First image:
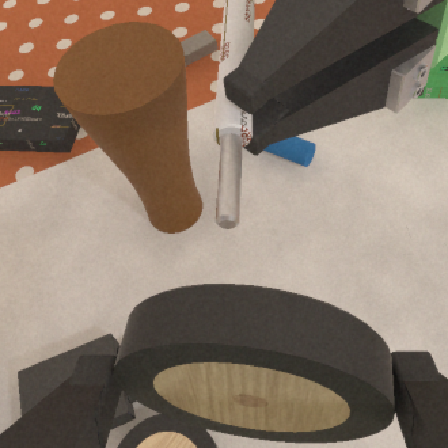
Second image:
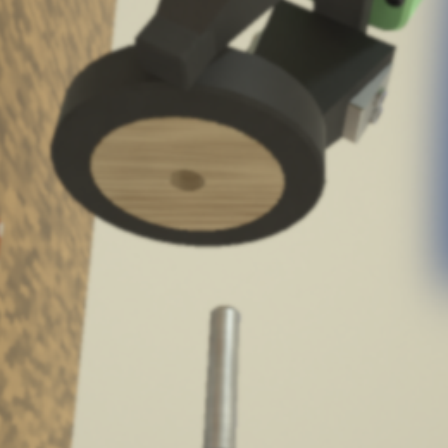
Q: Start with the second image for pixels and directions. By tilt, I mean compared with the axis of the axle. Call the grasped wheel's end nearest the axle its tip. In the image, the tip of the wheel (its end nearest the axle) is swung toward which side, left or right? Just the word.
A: left
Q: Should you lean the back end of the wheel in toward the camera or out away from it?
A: toward
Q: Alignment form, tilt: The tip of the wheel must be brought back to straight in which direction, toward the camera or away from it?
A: The tip must be brought back 5.4° away from the camera.
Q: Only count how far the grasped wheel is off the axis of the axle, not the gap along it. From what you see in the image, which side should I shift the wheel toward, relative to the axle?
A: The right
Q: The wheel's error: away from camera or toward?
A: Toward the camera.
